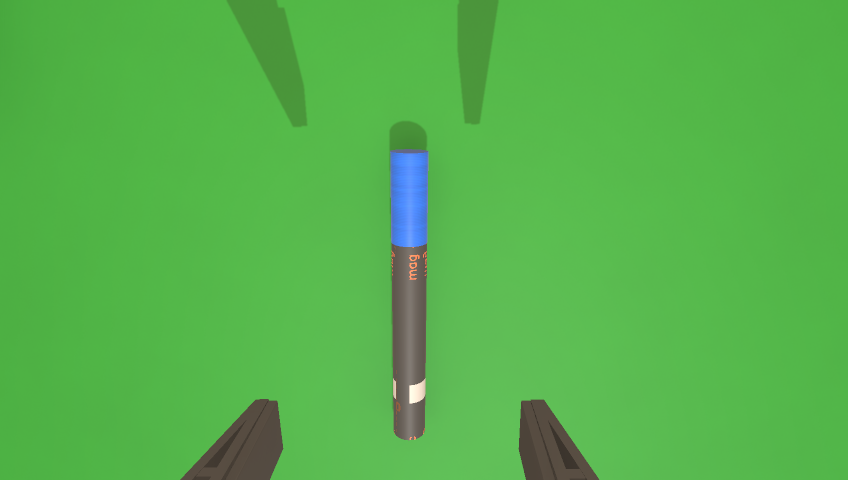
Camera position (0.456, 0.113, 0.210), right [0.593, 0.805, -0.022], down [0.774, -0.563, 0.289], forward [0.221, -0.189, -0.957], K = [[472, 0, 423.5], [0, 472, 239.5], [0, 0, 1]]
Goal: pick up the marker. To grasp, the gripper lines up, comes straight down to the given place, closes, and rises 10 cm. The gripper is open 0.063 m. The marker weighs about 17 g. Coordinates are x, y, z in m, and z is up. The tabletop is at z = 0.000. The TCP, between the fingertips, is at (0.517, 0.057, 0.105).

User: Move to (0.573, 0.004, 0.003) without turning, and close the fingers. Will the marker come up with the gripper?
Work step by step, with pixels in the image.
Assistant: Open fingertips: (336, 419) and (457, 419)
Their height above the table: 0.003 m
Way in: clear.
The fingers overlap it by 0.013 m from their tips.
Width at the pads: 0.015 m
Once gripped, the pads press on it head-on.
Weight: about 17 g
Center of mass: (409, 302), 0.067 m horizontally from the middle of where it's gripped
The pads can hold that.
Answer: Yes

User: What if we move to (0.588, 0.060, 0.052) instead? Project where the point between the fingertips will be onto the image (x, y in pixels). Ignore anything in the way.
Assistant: (520, 455)
